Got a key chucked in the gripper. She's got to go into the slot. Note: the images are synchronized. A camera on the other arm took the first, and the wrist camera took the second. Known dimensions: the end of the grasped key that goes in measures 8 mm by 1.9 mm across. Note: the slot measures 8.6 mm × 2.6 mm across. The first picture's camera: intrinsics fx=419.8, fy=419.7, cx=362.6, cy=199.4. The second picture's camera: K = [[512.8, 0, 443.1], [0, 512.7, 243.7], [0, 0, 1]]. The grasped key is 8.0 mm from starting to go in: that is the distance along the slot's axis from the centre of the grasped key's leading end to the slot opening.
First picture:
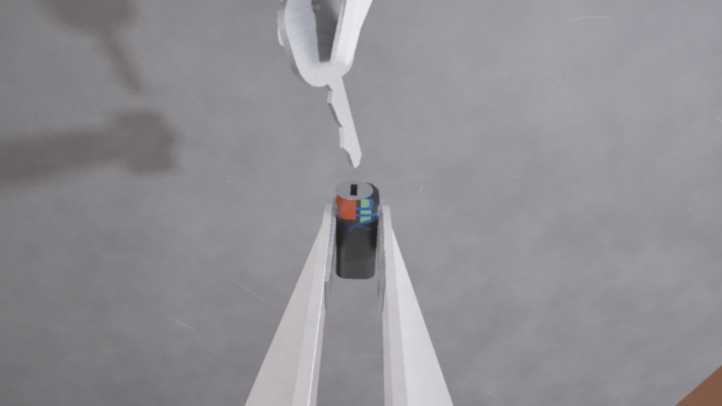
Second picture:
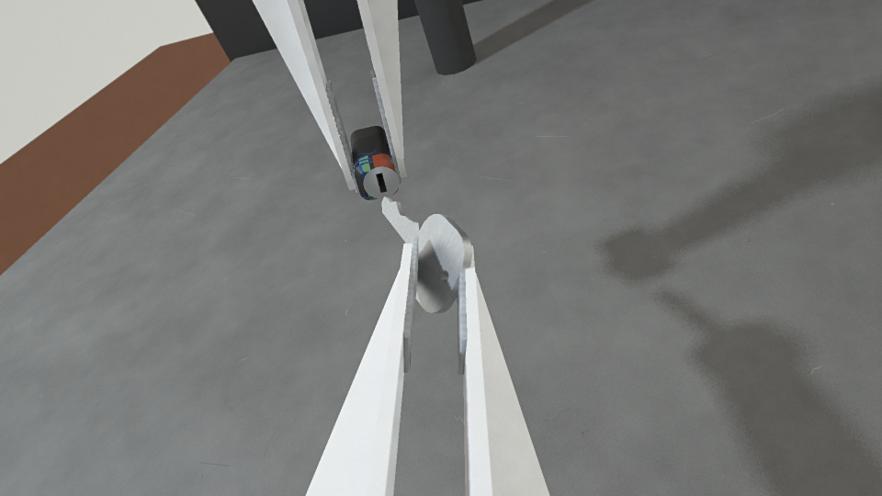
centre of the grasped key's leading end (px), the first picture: (354, 166)
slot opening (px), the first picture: (353, 189)
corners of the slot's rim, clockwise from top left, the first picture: (350, 183), (357, 184), (357, 195), (350, 195)
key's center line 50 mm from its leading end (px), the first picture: (315, 20)
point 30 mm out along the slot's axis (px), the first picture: (356, 110)
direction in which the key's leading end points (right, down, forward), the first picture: [0.23, 0.84, 0.49]
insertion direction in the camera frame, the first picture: [-0.04, 0.86, 0.52]
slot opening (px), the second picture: (381, 182)
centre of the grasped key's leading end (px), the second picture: (385, 199)
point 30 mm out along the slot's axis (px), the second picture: (389, 225)
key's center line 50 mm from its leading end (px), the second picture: (442, 270)
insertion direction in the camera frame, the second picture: [-0.19, -0.57, 0.80]
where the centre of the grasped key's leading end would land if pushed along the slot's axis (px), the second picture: (383, 189)
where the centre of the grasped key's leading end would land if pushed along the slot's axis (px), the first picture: (354, 185)
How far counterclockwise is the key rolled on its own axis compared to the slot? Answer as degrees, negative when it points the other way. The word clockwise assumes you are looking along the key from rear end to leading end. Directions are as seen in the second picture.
-36
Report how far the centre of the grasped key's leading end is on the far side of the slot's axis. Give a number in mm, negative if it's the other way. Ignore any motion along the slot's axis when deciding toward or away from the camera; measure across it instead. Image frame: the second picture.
3
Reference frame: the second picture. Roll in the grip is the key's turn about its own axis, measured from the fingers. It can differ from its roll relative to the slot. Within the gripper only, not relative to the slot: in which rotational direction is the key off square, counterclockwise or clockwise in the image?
Clockwise
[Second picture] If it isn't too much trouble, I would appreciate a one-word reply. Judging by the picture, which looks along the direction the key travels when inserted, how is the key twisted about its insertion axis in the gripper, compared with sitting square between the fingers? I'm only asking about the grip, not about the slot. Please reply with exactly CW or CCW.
CW
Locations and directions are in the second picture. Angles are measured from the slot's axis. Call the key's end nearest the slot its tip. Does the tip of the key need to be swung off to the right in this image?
Yes.
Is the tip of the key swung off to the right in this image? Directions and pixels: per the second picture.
No.
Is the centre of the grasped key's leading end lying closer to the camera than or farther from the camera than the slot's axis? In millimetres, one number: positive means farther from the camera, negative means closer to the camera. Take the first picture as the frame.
3
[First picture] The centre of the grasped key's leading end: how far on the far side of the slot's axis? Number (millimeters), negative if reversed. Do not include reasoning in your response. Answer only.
3
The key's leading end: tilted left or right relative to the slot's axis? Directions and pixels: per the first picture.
right
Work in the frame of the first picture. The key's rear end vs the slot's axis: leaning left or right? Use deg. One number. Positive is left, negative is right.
15
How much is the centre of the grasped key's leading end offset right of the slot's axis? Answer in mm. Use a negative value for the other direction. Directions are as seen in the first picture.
0
